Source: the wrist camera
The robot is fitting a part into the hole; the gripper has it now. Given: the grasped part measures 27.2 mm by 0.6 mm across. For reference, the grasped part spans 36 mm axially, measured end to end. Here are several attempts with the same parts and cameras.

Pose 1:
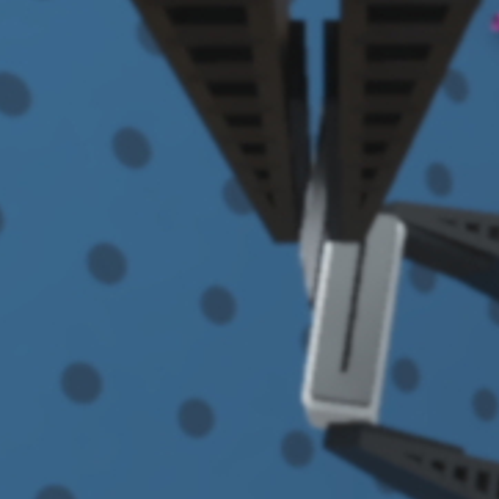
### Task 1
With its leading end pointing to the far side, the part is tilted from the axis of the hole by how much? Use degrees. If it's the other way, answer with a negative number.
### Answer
0

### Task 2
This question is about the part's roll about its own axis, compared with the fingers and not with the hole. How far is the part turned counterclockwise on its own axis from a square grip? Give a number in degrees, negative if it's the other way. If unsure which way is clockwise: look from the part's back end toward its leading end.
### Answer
-8

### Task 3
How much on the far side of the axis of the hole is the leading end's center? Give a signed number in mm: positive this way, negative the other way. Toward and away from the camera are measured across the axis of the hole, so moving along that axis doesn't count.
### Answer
4

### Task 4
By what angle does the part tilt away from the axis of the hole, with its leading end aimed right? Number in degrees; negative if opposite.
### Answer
1

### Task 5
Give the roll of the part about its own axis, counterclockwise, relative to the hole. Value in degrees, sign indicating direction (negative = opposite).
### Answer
0

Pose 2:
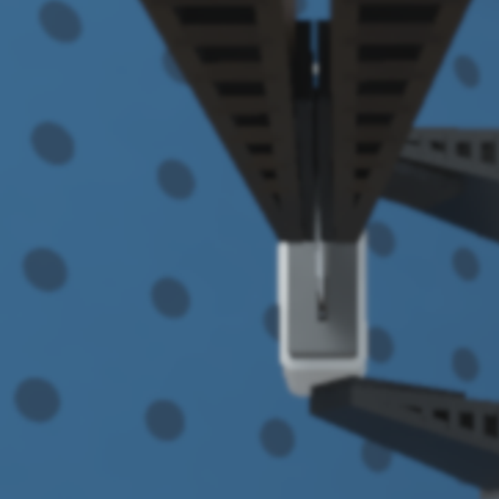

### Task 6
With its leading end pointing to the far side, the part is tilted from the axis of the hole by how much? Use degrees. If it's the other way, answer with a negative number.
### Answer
0

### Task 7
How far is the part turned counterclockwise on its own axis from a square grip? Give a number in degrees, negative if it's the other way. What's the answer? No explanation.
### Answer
0

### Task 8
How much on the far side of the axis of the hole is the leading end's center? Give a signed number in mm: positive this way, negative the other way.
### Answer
0

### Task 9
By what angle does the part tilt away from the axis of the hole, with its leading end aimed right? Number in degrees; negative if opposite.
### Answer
0

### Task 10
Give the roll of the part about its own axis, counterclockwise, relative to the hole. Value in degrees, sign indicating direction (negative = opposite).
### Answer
0

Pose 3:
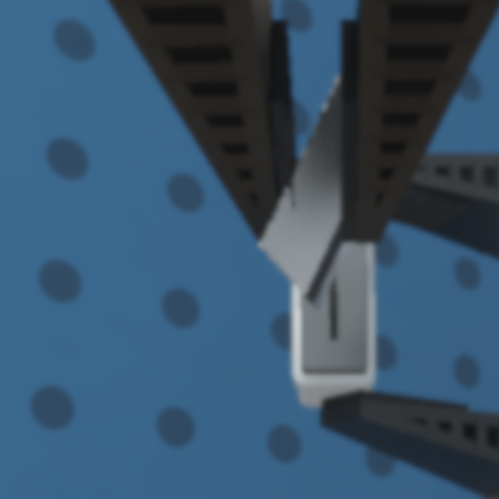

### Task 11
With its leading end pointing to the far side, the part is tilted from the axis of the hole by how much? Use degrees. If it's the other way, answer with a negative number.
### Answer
0

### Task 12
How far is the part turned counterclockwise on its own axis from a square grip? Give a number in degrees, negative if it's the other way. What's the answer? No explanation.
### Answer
-26

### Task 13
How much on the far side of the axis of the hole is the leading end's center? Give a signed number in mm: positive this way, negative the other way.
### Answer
1

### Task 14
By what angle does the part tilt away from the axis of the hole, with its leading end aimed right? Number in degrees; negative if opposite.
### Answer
12

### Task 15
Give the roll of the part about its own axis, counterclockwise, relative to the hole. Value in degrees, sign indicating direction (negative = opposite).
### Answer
-26

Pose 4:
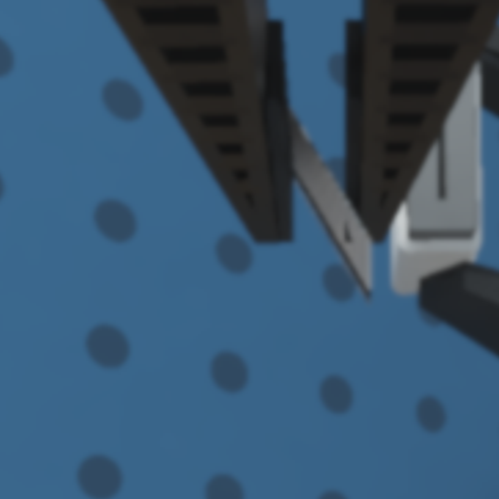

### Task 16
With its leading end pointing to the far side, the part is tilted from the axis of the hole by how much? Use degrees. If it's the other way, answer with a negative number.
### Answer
3

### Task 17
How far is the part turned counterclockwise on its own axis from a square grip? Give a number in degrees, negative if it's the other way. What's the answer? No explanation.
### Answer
30

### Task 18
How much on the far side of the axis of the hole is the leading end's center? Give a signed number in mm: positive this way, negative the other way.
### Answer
-26

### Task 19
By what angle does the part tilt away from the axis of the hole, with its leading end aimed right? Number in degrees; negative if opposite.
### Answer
1

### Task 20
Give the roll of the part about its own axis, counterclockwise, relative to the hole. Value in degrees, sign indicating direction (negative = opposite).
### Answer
30

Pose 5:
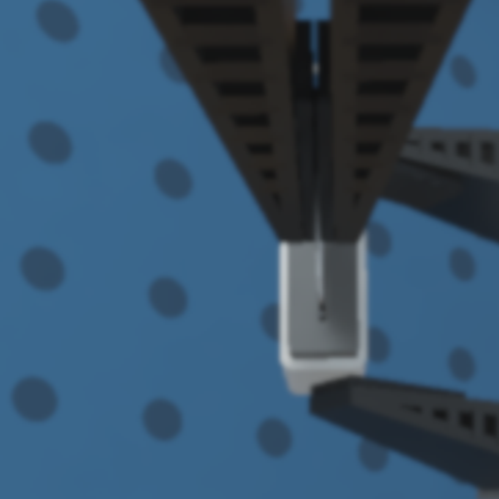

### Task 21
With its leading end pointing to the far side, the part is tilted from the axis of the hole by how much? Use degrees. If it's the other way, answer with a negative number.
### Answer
0

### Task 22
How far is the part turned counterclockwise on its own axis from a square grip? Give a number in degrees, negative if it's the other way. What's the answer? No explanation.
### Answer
0

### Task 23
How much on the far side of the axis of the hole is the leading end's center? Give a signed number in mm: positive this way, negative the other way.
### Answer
0

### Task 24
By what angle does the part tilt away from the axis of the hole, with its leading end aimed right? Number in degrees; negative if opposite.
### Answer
0

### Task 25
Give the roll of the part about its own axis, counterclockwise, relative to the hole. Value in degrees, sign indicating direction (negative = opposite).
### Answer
0

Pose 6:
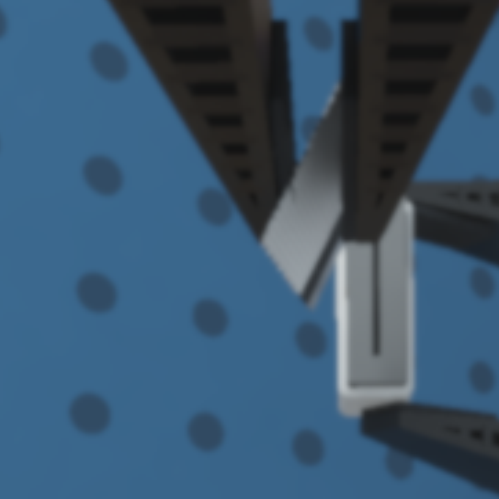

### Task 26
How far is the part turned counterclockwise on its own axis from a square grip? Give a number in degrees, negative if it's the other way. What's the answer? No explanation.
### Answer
-27

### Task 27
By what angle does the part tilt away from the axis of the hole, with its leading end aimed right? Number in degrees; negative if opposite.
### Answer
9

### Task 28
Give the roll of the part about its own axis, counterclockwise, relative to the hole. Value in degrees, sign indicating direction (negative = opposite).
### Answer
-27
